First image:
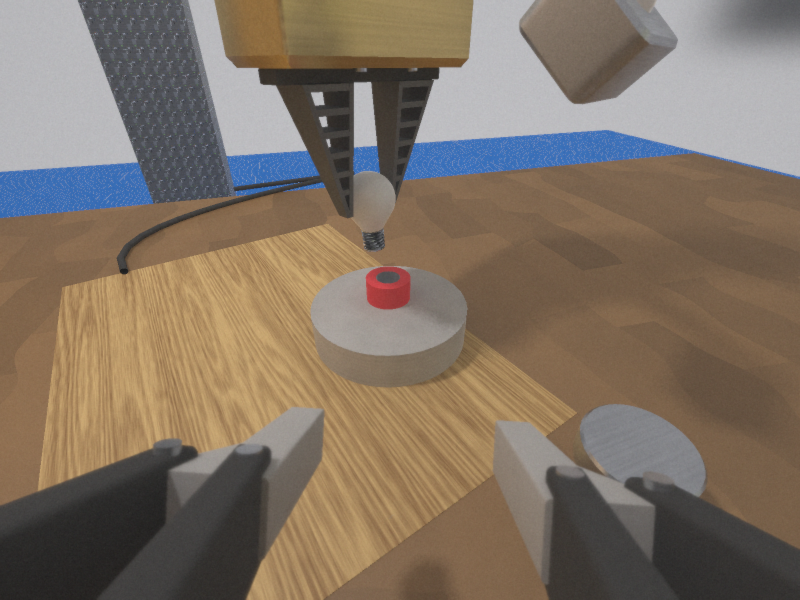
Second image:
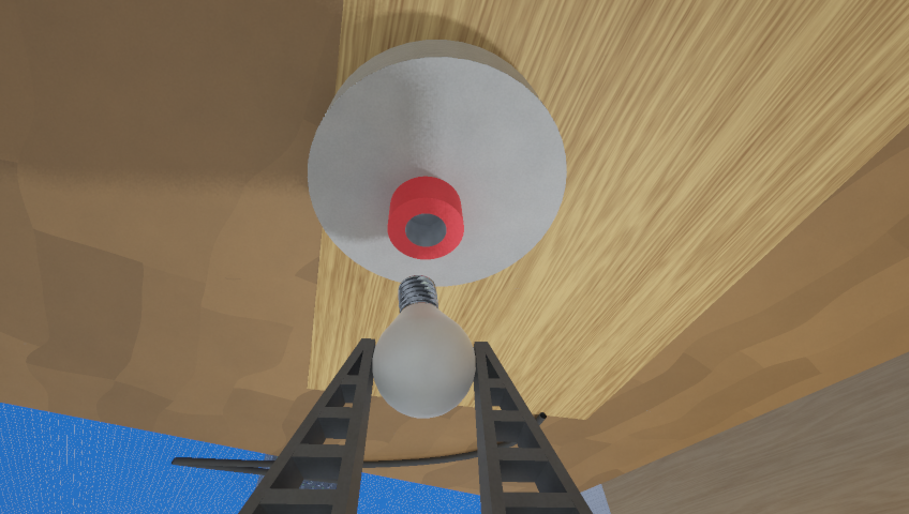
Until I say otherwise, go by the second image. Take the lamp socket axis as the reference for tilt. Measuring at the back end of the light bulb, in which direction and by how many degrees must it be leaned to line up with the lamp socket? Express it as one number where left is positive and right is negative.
+5°

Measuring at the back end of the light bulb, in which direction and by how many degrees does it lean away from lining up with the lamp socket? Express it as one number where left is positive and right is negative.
-5°

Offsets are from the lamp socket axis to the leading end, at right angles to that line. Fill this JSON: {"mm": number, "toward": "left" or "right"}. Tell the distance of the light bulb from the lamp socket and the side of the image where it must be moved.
{"mm": 3.1, "toward": "right"}

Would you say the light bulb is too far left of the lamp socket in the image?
Yes

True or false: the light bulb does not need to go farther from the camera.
True

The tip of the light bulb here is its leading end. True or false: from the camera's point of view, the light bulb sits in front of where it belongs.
False

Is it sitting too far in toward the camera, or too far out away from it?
Too far out away from it
